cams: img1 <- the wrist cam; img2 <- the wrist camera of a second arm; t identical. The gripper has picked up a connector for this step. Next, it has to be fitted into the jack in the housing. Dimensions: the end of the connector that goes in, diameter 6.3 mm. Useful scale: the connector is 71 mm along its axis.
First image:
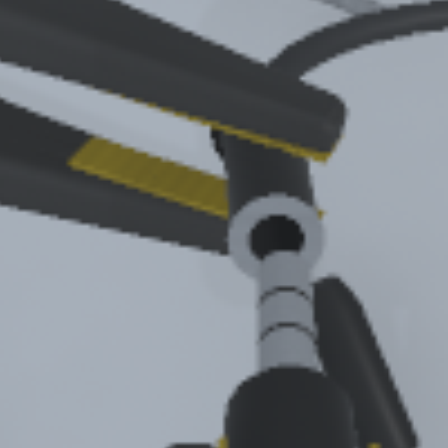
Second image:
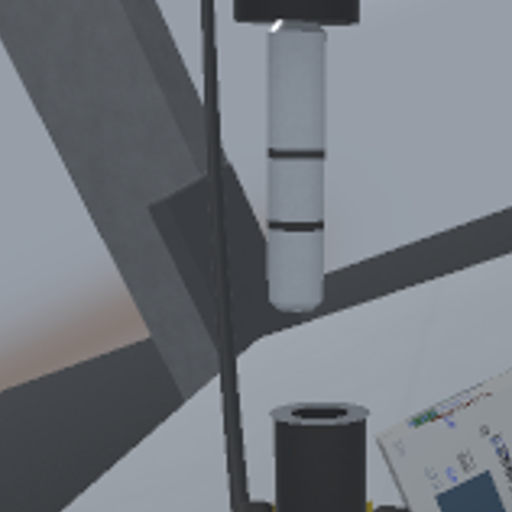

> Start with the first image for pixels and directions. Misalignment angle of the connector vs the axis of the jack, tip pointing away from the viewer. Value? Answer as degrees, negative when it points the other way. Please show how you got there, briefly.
If it were straight, the connector would be seen about 29° from end-on
It's seen about 30° from end-on
Its rear end leans 30 - 29 = 1° away from the viewer, so its tip points toward the viewer
Final answer: -1
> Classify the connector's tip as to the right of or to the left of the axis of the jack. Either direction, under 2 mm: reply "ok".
ok
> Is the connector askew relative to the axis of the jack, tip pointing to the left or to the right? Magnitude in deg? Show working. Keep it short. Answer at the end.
Tip at x=284, y=270
30 mm back along its center line: x=289, y=419
If it were straight, that would be at x=304, y=415
The difference has a component of 15.5 px to the left
At about 9.81 px/mm, that's 15.5 / 9.81 = 1.6 mm
Its rear end leans asin(1.6 / 30) = 3° that way, so its tip points to the right
Final answer: 3° right
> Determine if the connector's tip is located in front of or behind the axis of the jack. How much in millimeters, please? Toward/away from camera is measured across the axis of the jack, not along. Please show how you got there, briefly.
The first image: tip at x=284, y=270, jack at x=276, y=240
The second image: tip at x=295, y=308, jack at x=320, y=413
Let g be the gap along the axis, d the offset away from the first image's camera, and s the offset to the right in the first image
s ≈ 0.4 mm
In the first image it looks 3.6 mm out along the axis: 0.47 g + 0.88 d = 3.6
In the second image it looks 12.2 mm out along the axis: 0.97 g + 0.07 d + 0.22 s = 12.2
Solving: g = 12.7 mm, d = -2.7 mm
Final answer: 2.7 mm in front
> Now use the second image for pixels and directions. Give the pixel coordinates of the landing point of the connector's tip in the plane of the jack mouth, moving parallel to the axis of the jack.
x=297, y=413
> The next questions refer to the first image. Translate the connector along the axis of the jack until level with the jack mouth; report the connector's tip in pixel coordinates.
x=277, y=220
